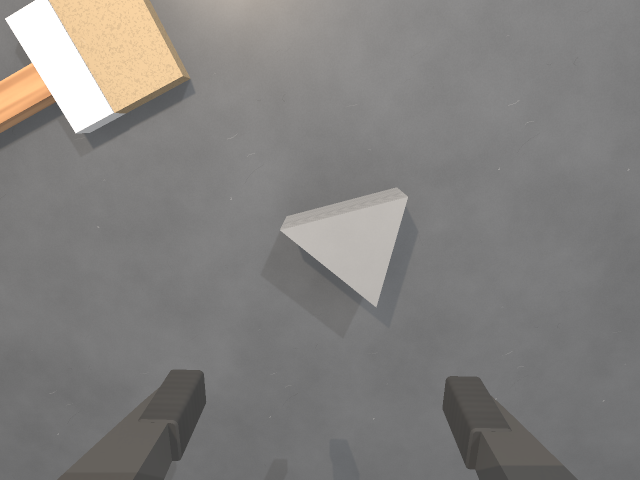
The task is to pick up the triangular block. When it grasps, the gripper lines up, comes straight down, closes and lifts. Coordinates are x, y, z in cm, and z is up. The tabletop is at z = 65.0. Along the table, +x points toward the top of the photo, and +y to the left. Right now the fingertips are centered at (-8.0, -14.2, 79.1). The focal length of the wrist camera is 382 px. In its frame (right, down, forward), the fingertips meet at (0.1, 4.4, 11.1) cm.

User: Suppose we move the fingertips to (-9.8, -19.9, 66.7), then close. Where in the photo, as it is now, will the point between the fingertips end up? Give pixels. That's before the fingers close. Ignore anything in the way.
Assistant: (419, 283)

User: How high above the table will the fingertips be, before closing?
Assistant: 1.7 cm

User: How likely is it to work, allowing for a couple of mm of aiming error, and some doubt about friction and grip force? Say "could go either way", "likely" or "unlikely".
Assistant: unlikely

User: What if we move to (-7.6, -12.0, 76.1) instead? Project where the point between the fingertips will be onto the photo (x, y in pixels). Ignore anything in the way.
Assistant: (266, 326)

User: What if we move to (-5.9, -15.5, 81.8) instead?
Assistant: (389, 389)
